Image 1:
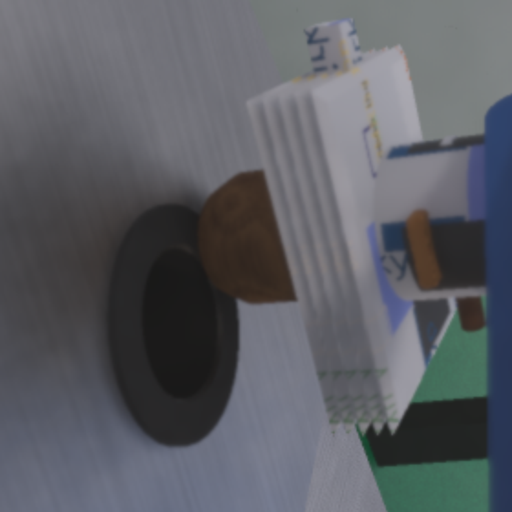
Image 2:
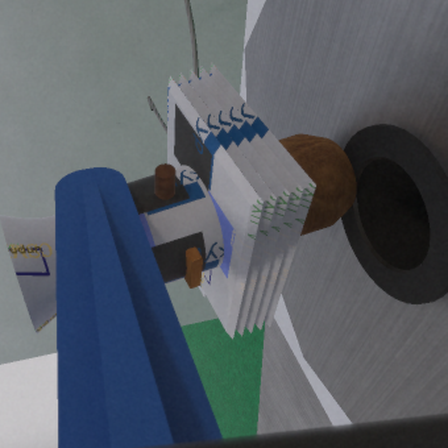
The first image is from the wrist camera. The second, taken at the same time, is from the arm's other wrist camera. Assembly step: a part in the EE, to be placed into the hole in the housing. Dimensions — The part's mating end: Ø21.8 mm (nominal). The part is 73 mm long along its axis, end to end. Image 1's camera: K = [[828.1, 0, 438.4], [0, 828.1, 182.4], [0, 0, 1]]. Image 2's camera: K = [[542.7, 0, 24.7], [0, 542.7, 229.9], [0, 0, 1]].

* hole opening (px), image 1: (185, 321)
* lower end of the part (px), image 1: (228, 240)
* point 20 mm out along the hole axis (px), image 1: (313, 307)
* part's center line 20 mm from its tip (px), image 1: (338, 229)
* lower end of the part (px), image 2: (330, 174)
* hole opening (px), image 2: (387, 215)
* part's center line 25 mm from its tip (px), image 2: (224, 208)
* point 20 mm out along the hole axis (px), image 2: (284, 238)
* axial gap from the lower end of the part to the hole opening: 1.0 mm
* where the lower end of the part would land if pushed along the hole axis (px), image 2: (334, 173)
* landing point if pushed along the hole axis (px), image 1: (222, 240)
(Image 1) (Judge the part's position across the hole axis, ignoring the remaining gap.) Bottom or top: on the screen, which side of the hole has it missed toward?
top
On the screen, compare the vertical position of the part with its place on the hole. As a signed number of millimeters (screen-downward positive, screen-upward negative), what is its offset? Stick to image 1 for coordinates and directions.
-11.8 mm
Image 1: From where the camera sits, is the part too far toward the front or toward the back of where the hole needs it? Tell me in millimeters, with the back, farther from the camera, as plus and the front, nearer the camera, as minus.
+14.4 mm
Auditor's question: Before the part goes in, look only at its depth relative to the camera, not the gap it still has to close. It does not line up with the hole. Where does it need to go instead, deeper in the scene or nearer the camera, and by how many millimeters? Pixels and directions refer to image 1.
Nearer the camera, 14.4 mm
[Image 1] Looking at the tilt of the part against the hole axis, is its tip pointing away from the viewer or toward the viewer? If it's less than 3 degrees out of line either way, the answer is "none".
away
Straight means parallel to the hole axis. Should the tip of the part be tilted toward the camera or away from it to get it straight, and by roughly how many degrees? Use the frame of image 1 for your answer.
Toward the camera, 6°
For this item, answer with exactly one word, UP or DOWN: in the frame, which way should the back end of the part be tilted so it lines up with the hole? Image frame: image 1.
UP
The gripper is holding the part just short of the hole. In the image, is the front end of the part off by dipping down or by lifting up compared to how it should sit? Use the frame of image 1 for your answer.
up
